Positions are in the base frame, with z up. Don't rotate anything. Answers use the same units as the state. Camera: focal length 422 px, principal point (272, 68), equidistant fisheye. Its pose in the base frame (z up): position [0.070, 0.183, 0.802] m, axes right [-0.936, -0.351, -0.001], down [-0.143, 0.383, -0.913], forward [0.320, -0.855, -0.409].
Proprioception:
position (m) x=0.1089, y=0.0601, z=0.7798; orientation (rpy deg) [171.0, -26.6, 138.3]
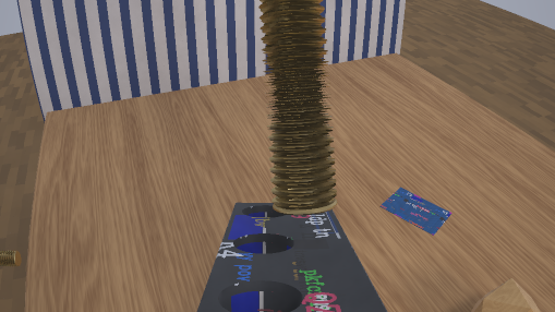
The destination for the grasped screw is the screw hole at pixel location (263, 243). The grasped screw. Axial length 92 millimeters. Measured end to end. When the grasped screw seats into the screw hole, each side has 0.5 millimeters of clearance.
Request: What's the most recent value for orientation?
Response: [171.0, -26.6, 138.3]
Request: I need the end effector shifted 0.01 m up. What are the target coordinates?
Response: x=0.1089, y=0.0601, z=0.7898
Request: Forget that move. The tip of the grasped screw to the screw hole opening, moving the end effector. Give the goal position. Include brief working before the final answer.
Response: Now at x=0.1089, y=0.0601, z=0.7798
Move by x=0.0139, y=-0.0010, z=-0.0226
x: 0.1089 + 0.0139 = 0.1228
y: 0.0601 - 0.0010 = 0.0591
z: 0.7798 - 0.0226 = 0.7572
Answer: x=0.1228, y=0.0591, z=0.7572
